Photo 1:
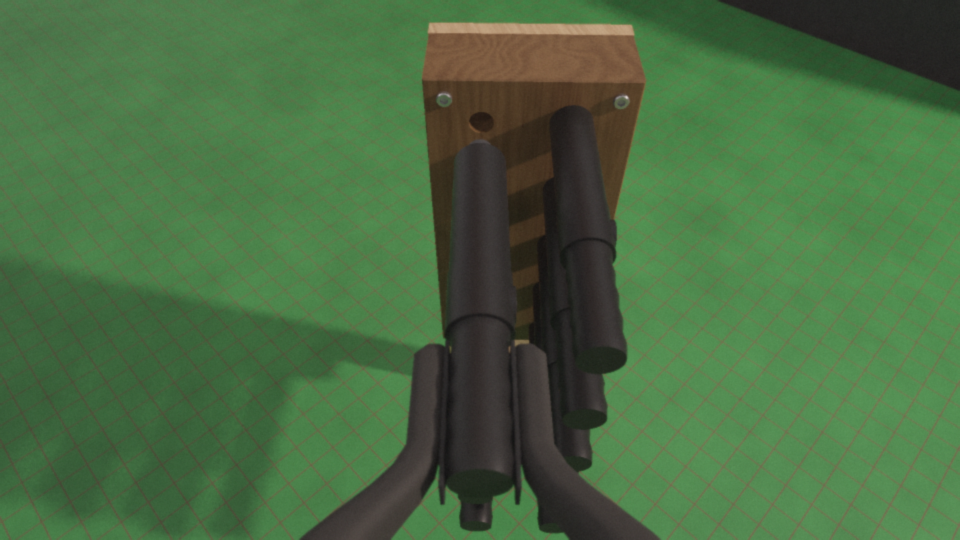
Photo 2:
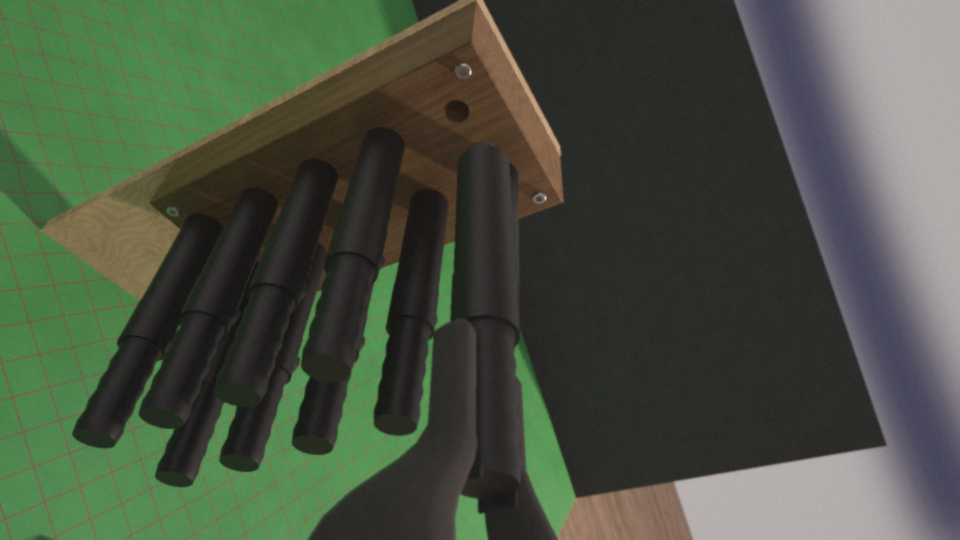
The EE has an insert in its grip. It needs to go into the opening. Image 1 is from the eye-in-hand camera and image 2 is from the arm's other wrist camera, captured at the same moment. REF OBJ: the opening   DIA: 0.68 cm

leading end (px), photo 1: (479, 149)
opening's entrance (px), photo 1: (481, 122)
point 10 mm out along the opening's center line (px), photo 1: (480, 145)
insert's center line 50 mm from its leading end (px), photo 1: (479, 318)
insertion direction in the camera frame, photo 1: [0.02, -0.76, 0.66]
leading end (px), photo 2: (483, 151)
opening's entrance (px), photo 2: (456, 111)
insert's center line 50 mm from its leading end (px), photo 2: (484, 319)
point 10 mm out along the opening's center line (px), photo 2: (453, 133)
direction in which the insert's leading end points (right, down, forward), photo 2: [0.00, -0.73, 0.68]
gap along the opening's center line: 23.2 mm
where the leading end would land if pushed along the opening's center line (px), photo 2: (487, 98)
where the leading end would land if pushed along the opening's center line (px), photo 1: (482, 93)

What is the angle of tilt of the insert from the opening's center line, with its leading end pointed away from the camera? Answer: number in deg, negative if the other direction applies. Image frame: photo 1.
+2

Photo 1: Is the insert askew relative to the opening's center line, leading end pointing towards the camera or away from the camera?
away

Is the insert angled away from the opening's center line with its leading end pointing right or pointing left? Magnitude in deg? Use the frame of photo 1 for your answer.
left, 1 degree

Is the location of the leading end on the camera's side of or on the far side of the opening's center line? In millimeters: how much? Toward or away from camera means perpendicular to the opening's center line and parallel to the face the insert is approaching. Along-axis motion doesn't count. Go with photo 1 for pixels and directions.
camera's side, 9.0 mm

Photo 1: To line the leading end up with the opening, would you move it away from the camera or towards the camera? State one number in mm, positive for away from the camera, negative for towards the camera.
+9.0
